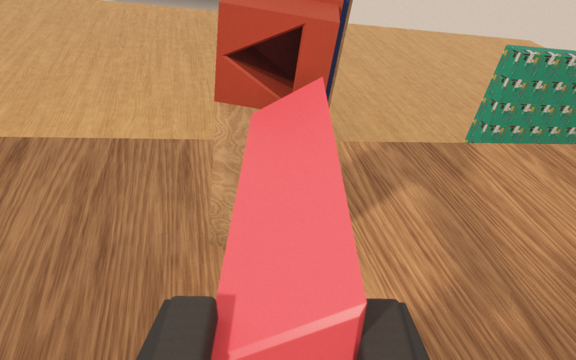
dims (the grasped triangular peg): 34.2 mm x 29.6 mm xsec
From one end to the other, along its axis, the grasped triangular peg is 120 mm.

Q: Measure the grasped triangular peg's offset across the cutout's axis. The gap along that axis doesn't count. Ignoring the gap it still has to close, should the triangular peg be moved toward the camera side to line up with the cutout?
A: Yes
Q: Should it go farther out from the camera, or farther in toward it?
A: Farther in toward the camera, 15.7 mm.
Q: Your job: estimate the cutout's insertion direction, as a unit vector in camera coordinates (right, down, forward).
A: [0.08, -0.55, 0.83]
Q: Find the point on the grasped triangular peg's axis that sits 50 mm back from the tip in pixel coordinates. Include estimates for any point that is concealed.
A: (299, 174)
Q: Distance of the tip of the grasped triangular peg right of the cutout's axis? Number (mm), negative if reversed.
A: 15.2
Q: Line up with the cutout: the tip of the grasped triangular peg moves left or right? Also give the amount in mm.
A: left, 15.2 mm
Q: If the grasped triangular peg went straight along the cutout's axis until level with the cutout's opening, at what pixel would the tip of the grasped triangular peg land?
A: (298, 106)
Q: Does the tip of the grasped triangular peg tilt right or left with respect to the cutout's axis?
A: left
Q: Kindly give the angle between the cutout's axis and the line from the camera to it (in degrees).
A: 20 degrees
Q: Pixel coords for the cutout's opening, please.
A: (272, 64)
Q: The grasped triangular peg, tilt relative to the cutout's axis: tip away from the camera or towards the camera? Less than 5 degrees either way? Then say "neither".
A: neither
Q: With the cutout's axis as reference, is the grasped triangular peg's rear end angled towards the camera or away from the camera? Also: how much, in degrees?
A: towards, 2 degrees
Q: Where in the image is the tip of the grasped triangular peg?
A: (297, 113)
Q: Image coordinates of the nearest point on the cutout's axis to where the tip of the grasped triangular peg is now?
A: (270, 71)
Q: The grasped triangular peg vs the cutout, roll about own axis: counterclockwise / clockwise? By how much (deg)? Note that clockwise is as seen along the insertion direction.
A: counterclockwise, 8 degrees
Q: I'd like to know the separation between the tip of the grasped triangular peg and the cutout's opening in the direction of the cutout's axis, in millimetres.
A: 8.2 mm
